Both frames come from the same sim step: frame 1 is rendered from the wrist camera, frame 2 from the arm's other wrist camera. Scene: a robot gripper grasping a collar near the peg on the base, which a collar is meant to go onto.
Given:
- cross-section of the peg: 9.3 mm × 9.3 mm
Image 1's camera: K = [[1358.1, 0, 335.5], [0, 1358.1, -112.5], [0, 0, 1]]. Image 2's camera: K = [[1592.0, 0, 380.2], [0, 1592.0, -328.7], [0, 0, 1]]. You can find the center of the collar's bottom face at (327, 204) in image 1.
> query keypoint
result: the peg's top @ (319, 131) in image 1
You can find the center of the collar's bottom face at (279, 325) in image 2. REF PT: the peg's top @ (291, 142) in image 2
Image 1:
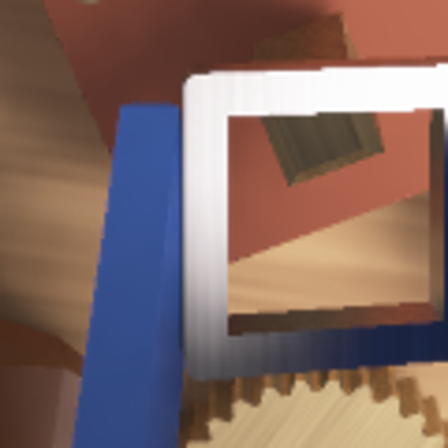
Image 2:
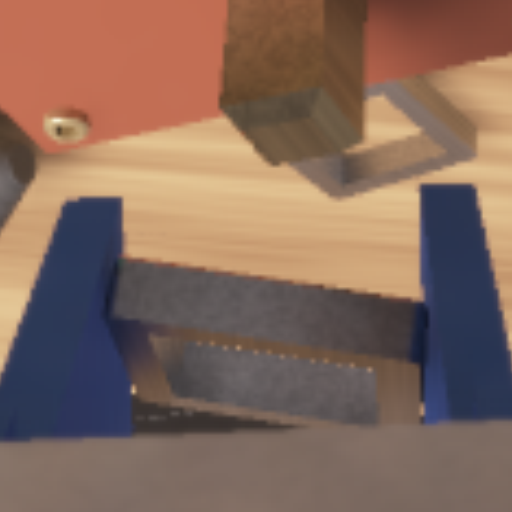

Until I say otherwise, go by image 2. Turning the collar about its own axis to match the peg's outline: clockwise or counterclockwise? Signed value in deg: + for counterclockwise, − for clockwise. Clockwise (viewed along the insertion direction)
+22
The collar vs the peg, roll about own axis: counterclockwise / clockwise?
clockwise
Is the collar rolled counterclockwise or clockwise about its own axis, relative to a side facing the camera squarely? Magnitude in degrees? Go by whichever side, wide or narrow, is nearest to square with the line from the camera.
counterclockwise, 7°
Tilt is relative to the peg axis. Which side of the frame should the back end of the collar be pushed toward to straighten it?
Right
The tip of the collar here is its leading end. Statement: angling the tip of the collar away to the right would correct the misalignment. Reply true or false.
false
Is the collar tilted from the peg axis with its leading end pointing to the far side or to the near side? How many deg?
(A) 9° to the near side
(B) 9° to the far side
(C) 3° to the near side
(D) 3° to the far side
A
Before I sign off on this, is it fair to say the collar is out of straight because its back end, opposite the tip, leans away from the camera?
Yes
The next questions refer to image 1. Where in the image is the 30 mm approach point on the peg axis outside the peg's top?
(331, 294)
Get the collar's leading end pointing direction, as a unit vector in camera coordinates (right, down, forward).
[-0.18, -0.05, 0.98]
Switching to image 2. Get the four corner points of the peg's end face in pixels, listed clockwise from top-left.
(243, 131), (310, 117), (339, 153), (273, 166)
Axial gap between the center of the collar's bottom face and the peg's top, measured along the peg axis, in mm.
15.5 mm
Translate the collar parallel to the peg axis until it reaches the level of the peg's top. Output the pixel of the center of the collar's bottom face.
(289, 142)
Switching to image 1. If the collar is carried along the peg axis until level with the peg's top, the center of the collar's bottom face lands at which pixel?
(321, 131)
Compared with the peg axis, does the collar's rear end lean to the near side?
yes
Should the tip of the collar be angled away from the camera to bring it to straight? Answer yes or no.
no
